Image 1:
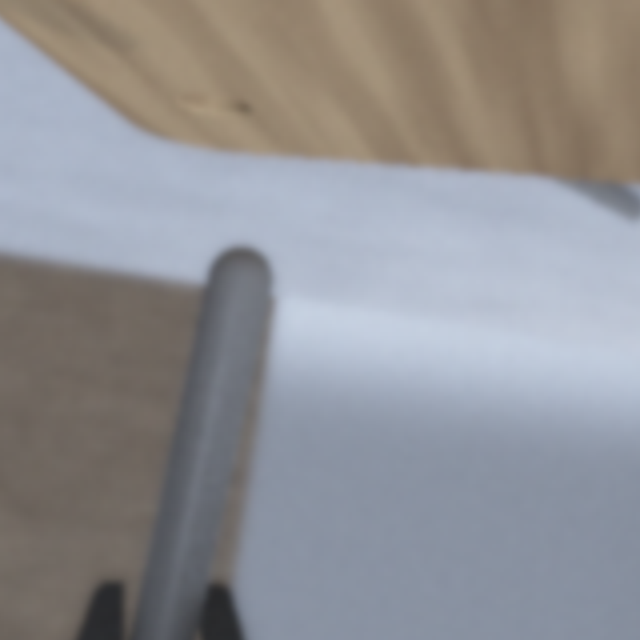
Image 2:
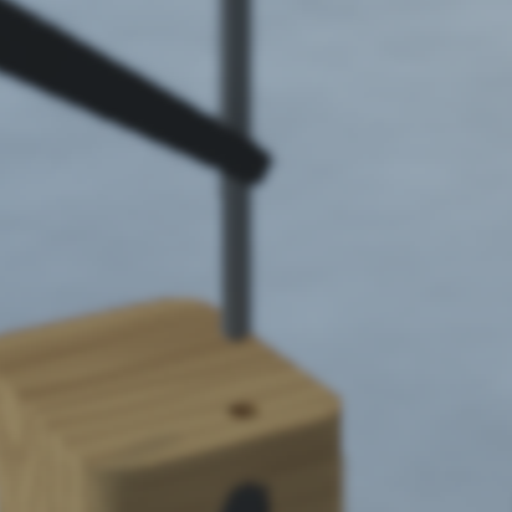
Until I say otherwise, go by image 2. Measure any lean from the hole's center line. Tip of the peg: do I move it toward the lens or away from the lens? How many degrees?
Toward the lens, 3°
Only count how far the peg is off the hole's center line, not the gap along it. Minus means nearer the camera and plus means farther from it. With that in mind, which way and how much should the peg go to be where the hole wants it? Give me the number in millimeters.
-4.2 mm
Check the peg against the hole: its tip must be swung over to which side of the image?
Right
